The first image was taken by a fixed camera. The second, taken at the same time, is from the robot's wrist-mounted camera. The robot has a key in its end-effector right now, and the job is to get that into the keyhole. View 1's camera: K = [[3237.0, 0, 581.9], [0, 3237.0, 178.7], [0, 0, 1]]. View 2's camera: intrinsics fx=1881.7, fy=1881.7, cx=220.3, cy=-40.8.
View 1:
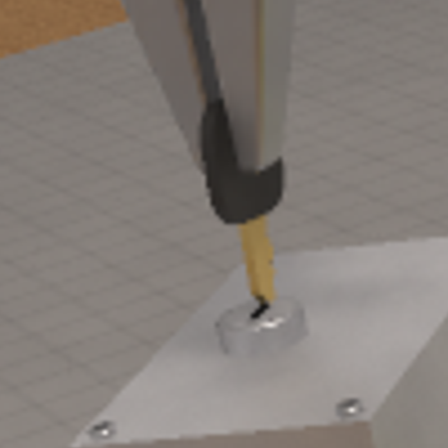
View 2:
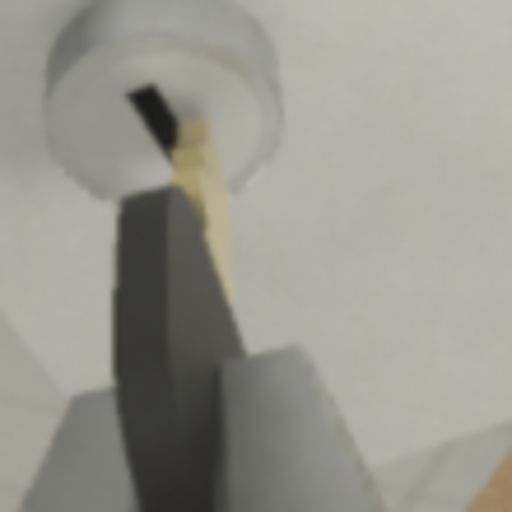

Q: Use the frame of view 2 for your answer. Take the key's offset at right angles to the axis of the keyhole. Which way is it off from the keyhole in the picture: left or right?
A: Right

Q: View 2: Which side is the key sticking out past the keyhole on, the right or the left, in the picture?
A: right

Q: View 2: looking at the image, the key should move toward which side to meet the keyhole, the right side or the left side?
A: the left side

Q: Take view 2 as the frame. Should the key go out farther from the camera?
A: Yes

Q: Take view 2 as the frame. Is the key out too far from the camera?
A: No

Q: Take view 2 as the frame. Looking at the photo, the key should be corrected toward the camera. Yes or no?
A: No

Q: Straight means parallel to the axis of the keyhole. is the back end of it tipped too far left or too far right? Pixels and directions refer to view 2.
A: left

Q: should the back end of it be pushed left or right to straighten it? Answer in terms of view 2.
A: right

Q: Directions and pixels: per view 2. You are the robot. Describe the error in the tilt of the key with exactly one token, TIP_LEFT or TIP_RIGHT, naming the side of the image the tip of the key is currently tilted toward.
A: TIP_RIGHT

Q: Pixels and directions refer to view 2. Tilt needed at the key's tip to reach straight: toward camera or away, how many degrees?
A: Toward, 6°

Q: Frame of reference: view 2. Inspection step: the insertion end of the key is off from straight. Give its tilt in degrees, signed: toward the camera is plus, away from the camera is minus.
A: -6°

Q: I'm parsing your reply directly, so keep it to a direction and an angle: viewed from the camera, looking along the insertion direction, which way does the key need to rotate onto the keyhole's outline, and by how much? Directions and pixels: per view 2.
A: counterclockwise 10°

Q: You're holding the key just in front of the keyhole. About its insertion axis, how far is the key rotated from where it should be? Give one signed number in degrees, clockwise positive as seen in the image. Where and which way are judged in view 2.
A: +10°
